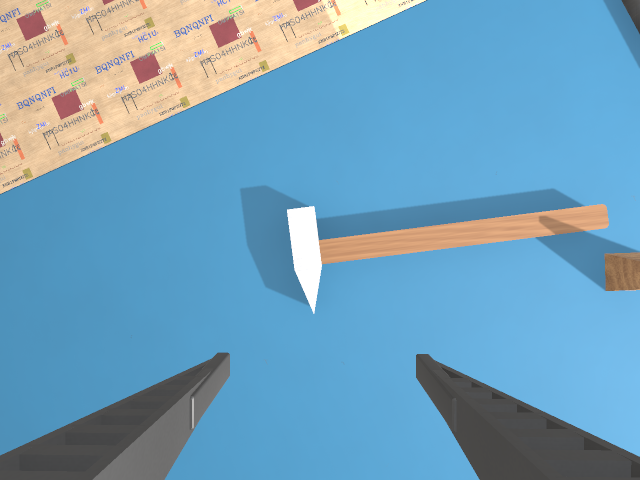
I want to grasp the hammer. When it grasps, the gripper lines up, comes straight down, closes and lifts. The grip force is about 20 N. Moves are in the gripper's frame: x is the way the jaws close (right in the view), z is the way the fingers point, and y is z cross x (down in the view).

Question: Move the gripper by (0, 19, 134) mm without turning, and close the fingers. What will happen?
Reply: The fingers miss it, and close on air.
